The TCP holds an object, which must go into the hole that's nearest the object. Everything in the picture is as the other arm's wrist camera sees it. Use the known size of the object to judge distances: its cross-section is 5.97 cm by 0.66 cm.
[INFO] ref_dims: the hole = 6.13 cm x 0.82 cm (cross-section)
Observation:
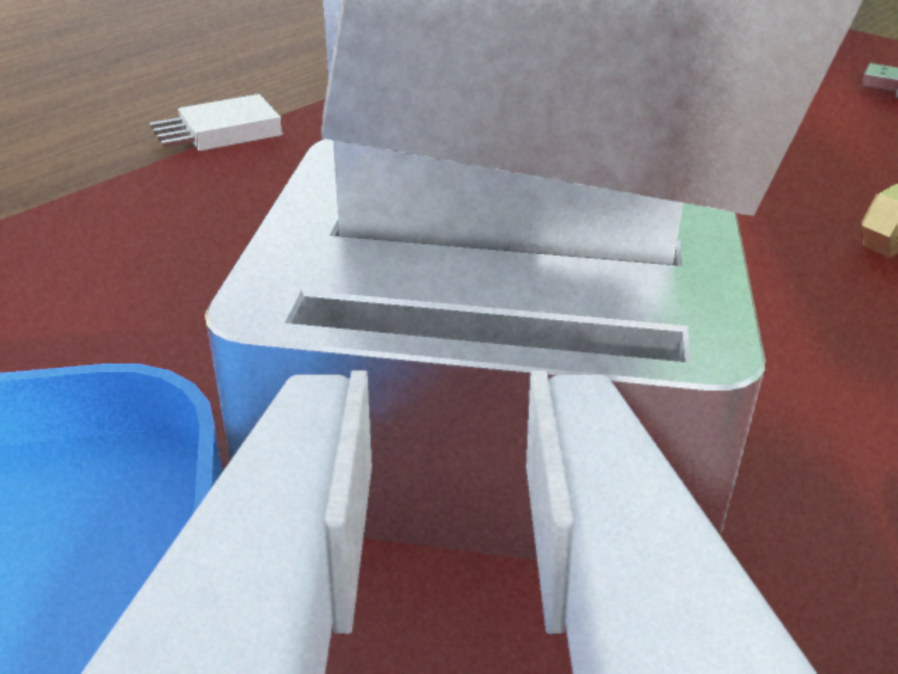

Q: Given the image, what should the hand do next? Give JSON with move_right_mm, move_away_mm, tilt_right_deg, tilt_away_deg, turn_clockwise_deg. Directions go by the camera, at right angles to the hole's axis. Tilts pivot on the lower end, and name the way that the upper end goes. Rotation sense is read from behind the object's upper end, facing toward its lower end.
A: {"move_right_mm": -7.0, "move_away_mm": 4.8, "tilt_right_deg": -13, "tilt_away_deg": 1, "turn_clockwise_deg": 13}
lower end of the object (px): (544, 167)
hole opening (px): (486, 324)
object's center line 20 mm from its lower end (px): (592, 23)
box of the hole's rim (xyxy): [289, 292, 686, 359]
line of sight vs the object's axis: 65°
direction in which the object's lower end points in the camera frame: [-0.23, 0.77, 0.60]
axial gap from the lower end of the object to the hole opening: 29.6 mm
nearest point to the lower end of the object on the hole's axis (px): (493, 149)
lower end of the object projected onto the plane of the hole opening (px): (530, 345)
